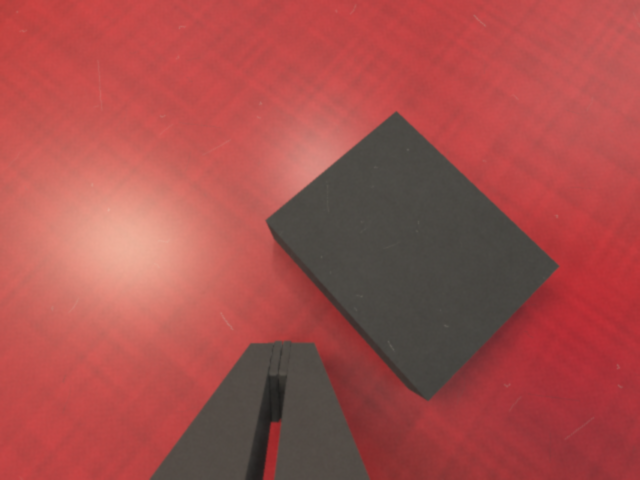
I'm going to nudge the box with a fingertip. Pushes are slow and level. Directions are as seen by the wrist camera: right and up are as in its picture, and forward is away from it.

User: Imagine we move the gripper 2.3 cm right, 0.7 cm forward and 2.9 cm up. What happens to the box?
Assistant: It slides, and turns clockwise by about 10° (seen from above).

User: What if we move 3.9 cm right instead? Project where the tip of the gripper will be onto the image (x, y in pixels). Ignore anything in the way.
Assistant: (412, 363)

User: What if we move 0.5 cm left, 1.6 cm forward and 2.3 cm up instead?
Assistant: (274, 280)
